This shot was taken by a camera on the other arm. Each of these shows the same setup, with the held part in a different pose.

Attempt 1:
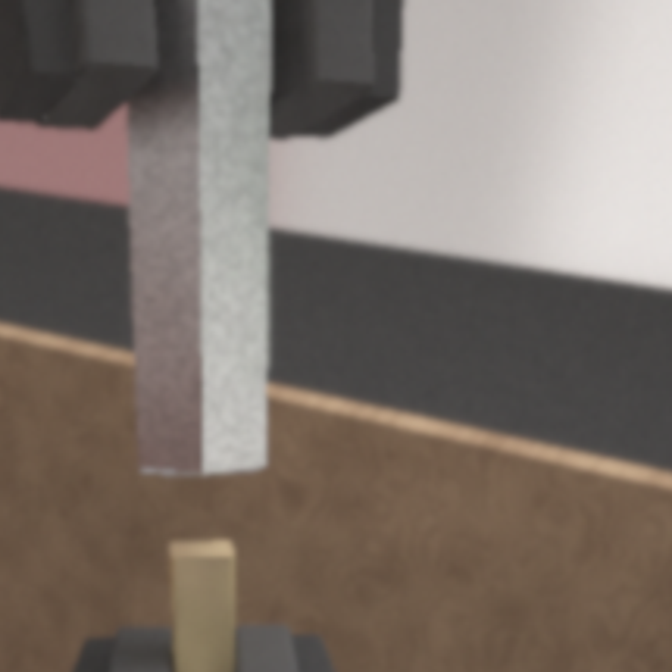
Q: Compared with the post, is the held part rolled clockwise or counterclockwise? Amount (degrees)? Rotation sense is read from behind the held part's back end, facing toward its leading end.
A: 0°
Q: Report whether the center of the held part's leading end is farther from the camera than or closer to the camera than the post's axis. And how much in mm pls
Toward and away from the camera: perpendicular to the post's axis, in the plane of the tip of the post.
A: 0.0 mm
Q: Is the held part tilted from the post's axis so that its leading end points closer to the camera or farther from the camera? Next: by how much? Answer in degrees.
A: 0°
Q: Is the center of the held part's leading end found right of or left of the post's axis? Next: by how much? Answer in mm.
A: right, 0.1 mm
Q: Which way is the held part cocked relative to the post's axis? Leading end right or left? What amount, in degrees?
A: 0°

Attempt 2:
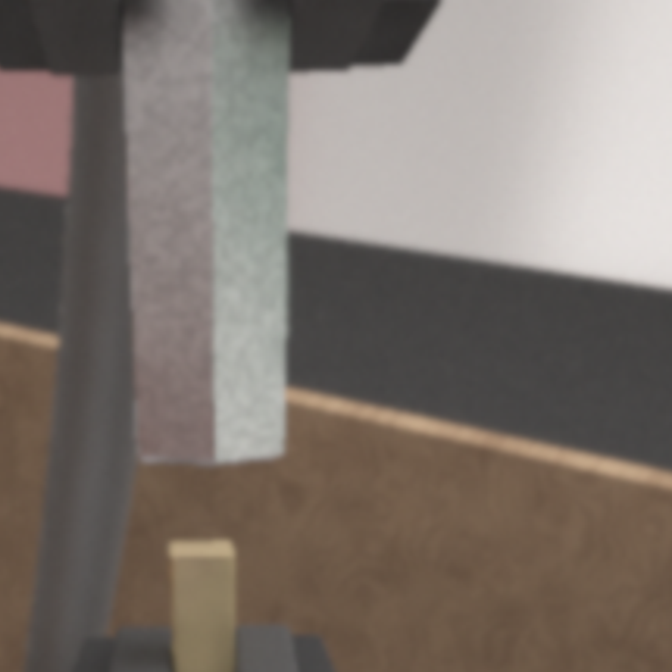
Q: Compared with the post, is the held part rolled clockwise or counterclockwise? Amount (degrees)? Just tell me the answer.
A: counterclockwise, 2°
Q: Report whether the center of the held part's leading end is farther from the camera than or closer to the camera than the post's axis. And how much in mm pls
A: closer, 11.7 mm
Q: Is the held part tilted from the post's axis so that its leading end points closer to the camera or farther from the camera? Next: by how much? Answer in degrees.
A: 0°
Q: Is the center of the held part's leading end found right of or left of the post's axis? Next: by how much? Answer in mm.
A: right, 0.7 mm
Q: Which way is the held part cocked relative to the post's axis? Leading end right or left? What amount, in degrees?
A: 0°

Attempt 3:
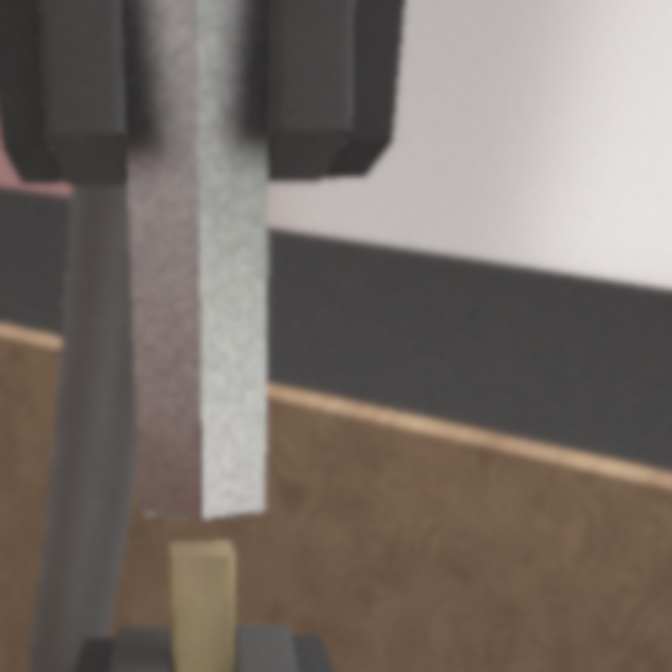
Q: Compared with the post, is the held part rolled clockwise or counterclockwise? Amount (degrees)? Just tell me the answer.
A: 0°
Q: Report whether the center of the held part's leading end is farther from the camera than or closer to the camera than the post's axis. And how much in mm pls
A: 0.0 mm
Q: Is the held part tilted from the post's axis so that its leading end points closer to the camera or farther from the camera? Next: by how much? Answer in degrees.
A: 0°
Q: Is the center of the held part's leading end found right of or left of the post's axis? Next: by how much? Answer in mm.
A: 0.0 mm
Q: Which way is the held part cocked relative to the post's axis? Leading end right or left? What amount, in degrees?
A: 0°

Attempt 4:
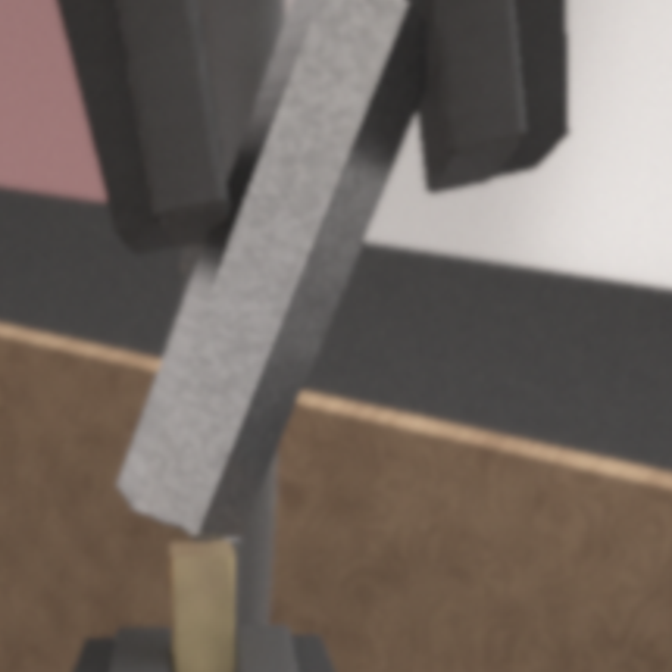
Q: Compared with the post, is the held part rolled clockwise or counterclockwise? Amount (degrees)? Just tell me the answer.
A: counterclockwise, 15°
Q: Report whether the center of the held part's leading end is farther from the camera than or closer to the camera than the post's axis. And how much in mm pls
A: farther, 2.5 mm
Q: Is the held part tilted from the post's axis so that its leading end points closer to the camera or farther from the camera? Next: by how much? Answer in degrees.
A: 0°
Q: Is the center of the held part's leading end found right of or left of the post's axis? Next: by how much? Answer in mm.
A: left, 2.4 mm
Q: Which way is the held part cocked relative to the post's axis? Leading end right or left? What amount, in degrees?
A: left, 22°

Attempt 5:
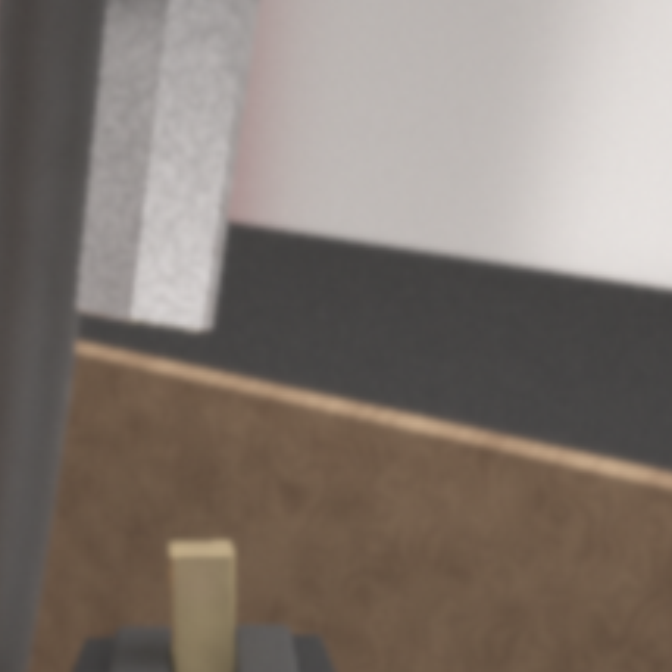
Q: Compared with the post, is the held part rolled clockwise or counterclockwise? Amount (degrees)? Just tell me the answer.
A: clockwise, 10°
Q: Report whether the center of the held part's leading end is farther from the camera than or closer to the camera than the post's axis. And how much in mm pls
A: farther, 3.3 mm
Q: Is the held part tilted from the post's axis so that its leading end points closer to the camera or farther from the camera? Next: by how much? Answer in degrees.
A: 0°
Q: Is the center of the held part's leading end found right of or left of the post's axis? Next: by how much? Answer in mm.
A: left, 5.1 mm
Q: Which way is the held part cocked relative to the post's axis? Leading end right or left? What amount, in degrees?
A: left, 10°

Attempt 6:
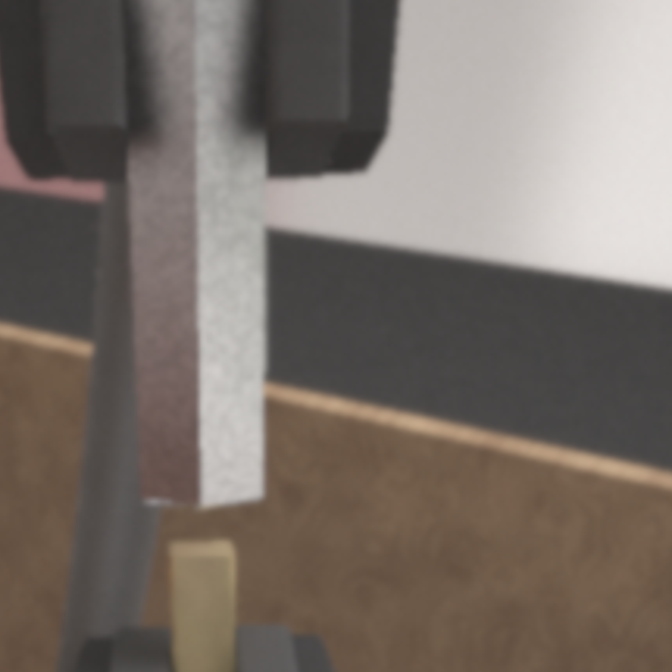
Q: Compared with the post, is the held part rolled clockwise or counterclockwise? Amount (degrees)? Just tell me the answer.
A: clockwise, 2°
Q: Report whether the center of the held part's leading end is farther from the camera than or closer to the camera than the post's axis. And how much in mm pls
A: farther, 3.1 mm
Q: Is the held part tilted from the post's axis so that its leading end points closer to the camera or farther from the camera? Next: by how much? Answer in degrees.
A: farther, 2°
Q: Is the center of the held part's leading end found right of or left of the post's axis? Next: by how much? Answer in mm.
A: 0.0 mm
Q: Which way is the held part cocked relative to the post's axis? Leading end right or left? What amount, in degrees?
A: 0°
